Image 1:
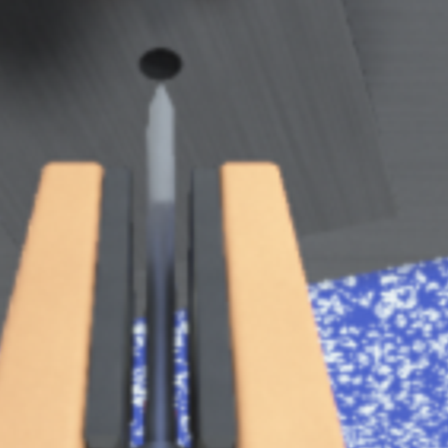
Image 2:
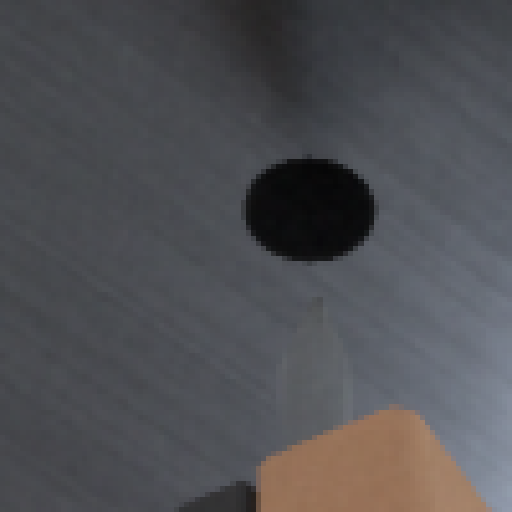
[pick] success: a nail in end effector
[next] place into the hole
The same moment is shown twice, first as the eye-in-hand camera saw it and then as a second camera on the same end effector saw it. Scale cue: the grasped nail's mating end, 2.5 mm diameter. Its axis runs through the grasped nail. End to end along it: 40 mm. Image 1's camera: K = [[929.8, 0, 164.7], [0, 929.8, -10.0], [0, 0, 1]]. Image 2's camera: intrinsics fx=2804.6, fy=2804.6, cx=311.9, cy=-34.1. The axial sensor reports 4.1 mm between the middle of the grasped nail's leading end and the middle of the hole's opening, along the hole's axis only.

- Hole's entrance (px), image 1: (160, 64)
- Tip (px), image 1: (161, 84)
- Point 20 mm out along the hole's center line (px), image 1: (160, 212)
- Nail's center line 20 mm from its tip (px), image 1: (160, 243)
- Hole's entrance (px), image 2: (309, 210)
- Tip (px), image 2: (317, 300)
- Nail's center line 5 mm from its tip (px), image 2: (314, 396)
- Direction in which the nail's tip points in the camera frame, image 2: [0.02, -0.54, 0.84]
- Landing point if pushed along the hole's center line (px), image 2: (319, 227)
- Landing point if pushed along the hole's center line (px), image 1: (161, 58)
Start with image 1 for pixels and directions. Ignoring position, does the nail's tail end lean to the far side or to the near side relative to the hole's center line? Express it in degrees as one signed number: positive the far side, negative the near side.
0.0
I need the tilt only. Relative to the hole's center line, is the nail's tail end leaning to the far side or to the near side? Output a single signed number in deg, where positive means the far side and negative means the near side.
0.0
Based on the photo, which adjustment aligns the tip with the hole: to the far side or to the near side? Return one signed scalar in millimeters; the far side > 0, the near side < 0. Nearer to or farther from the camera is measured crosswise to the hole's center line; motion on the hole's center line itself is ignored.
+0.8
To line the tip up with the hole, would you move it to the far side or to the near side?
Far side
